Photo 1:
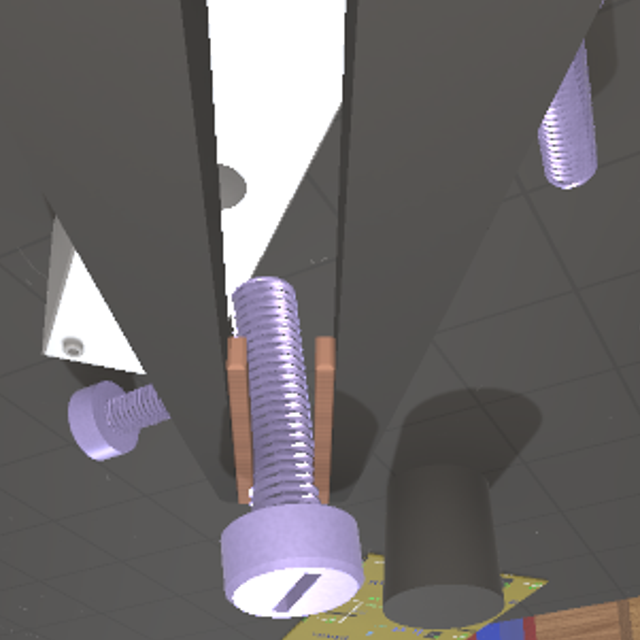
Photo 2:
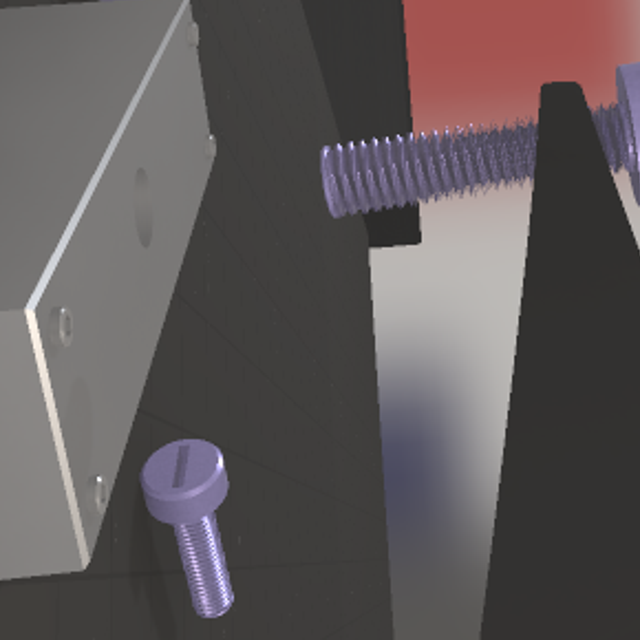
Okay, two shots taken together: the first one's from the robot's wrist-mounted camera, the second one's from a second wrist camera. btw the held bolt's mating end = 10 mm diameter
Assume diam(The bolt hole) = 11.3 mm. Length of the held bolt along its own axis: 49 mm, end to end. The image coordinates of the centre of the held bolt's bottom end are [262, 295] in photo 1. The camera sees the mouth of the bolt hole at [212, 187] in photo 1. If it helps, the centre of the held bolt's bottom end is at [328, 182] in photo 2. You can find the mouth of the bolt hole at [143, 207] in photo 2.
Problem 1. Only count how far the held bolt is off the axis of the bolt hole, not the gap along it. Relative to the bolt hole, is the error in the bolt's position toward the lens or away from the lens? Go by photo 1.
Toward the lens

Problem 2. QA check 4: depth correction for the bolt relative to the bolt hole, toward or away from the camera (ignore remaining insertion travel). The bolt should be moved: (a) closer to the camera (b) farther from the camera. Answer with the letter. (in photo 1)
b

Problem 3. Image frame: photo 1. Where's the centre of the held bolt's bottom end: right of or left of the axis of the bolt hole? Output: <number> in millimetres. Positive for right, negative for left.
+8

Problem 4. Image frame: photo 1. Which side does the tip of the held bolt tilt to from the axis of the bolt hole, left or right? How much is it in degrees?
left, 5.7°

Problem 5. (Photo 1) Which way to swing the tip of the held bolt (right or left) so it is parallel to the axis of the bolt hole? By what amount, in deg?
right, 5.7°

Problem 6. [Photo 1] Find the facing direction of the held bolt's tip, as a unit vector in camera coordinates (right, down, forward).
[-0.10, -0.93, 0.37]

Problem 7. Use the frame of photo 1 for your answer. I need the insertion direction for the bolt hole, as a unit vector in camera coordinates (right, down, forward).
[0.00, -0.93, 0.36]

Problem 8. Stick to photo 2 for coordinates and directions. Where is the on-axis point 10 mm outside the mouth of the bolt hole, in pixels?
[216, 201]

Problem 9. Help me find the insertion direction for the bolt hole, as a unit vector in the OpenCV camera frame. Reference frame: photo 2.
[-0.99, 0.08, -0.09]

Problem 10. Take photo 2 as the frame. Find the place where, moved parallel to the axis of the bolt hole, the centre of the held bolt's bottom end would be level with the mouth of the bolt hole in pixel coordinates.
[123, 199]

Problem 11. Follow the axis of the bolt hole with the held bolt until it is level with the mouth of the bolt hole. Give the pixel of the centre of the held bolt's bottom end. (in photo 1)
[264, 157]
